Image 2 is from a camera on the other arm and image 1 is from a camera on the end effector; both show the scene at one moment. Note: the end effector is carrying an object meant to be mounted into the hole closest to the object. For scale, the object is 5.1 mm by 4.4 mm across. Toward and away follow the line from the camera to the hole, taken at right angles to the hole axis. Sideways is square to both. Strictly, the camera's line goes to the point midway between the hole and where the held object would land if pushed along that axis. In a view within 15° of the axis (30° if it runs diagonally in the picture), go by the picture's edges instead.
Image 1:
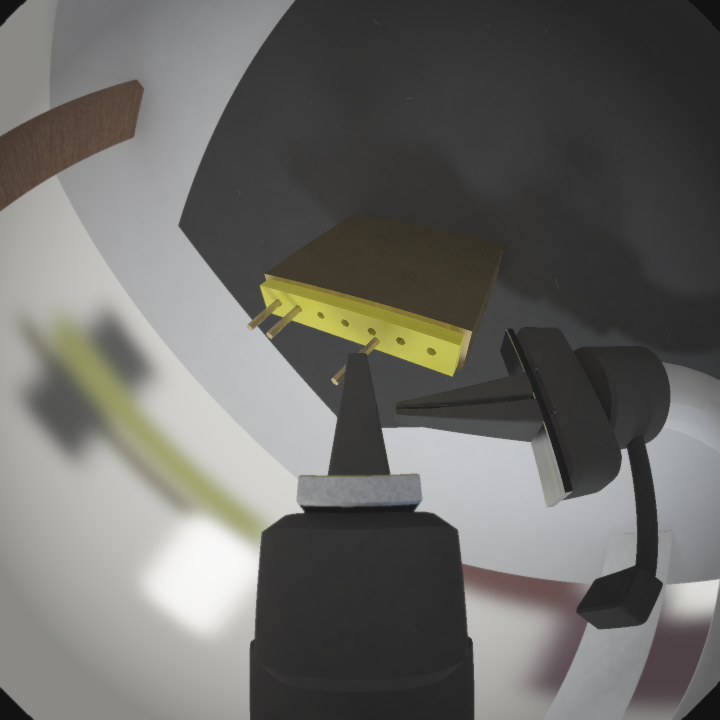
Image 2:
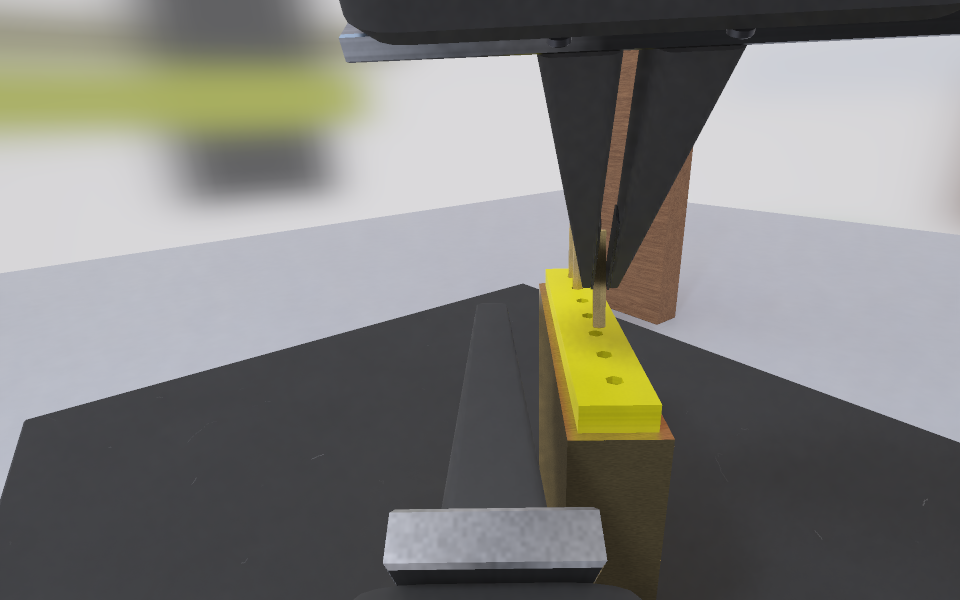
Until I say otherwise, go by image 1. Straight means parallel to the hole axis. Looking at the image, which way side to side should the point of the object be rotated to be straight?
Left
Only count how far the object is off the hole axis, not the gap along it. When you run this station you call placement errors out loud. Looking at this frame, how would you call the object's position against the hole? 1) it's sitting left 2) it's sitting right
2
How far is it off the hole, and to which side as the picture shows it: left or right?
5.1 mm to the right
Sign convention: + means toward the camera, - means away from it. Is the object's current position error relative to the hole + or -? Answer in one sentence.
The error is +.
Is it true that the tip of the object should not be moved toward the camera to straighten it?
Yes
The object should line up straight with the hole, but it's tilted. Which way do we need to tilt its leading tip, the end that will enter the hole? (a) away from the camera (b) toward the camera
a
